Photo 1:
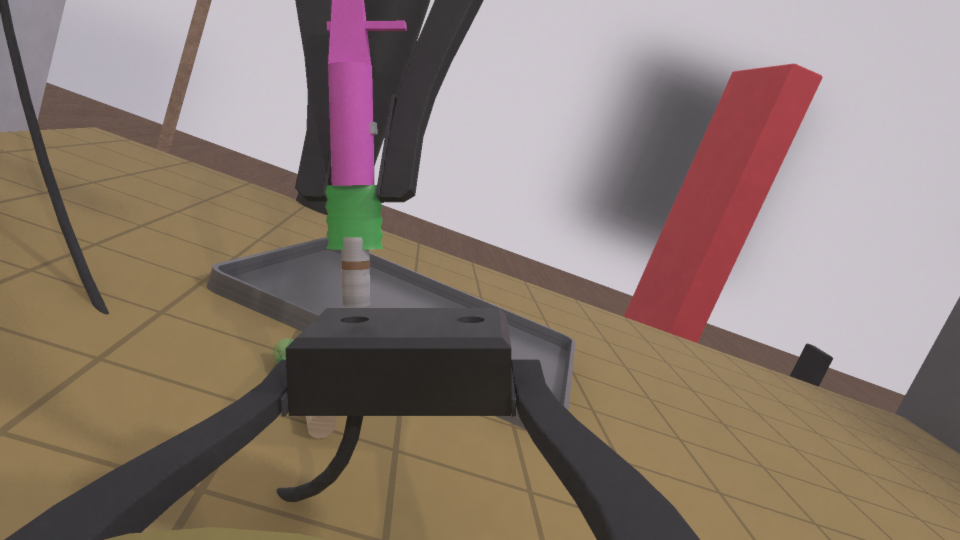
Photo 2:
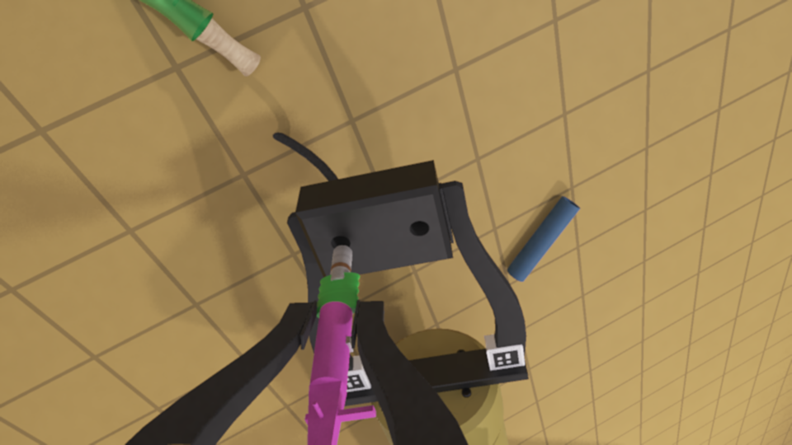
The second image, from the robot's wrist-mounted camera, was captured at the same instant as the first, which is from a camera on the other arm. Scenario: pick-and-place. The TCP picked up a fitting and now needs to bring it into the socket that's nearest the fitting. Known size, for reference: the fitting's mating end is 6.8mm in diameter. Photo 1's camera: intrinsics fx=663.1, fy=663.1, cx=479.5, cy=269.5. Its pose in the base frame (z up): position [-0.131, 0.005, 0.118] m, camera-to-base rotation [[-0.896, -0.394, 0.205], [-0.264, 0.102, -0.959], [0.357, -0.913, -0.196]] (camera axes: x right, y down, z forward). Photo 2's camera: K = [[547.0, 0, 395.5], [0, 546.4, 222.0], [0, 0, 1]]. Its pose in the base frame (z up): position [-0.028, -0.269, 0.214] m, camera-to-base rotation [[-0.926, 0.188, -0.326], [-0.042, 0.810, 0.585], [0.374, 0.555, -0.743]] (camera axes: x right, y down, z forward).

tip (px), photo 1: (356, 304)
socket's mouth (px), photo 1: (354, 319)
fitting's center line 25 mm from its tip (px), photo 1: (353, 204)
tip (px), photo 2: (342, 252)
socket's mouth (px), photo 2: (340, 243)
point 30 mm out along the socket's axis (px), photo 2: (334, 304)
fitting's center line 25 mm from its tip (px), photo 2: (337, 302)
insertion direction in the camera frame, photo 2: [-0.02, -0.63, 0.78]
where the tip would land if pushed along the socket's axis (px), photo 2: (343, 244)
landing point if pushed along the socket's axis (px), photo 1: (357, 320)

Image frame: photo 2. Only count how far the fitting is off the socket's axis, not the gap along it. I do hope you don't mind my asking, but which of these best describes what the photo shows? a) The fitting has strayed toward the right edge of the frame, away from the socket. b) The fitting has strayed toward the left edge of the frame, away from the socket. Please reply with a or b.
a

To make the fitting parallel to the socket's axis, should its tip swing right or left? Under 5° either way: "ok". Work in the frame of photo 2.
ok

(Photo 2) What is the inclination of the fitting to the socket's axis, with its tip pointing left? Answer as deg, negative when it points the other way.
-0.8

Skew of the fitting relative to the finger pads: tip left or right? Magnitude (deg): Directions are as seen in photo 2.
right, 0.6°

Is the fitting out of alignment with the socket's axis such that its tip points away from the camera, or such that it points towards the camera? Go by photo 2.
away
